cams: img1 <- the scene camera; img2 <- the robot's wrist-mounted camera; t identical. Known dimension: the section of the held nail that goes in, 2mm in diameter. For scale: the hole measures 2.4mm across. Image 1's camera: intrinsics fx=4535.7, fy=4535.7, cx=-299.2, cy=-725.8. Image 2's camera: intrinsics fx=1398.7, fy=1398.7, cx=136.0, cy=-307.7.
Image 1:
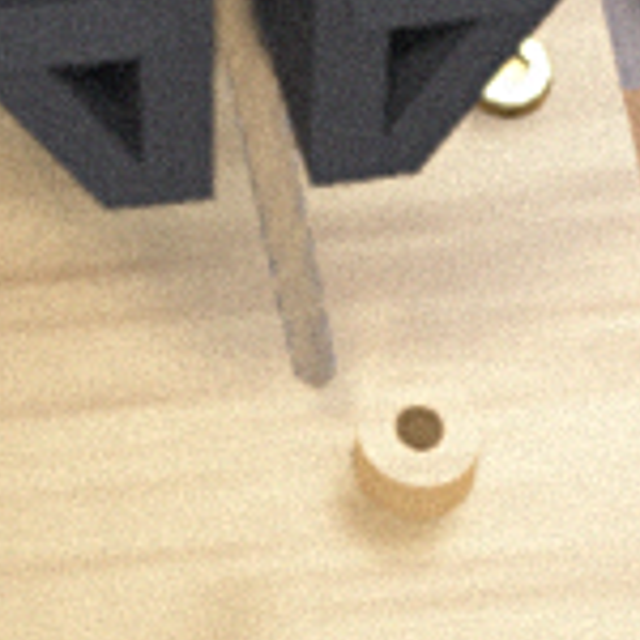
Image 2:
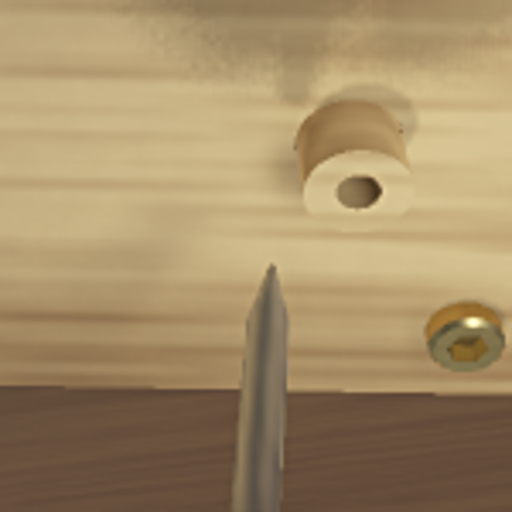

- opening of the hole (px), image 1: x=419, y=428
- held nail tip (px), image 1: x=319, y=387
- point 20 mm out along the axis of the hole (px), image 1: x=451, y=221
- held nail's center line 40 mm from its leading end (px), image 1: x=245, y=39
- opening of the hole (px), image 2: x=358, y=192
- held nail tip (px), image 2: x=272, y=265
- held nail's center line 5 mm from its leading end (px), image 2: x=265, y=361
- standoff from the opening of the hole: 4.9 mm
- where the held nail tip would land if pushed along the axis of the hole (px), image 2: x=263, y=188
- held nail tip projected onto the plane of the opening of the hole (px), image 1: x=313, y=435

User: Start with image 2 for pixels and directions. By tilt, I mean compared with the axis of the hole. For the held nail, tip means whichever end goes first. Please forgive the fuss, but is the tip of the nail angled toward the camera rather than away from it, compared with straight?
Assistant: Yes

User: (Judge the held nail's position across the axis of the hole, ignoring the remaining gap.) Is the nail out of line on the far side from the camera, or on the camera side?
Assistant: On the camera side, 1.0 mm.

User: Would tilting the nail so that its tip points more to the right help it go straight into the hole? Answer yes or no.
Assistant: no

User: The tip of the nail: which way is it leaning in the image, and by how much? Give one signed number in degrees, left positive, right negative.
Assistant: -9°

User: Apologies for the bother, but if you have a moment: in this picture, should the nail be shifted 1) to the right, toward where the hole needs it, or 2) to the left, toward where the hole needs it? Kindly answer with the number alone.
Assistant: 1

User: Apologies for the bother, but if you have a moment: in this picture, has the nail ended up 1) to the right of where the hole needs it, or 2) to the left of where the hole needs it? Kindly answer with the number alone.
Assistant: 2

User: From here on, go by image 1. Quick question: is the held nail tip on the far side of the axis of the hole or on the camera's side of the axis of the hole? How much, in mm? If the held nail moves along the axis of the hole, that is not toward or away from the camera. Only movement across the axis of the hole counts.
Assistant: camera's side, 1.3 mm

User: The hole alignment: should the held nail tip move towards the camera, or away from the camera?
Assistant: away
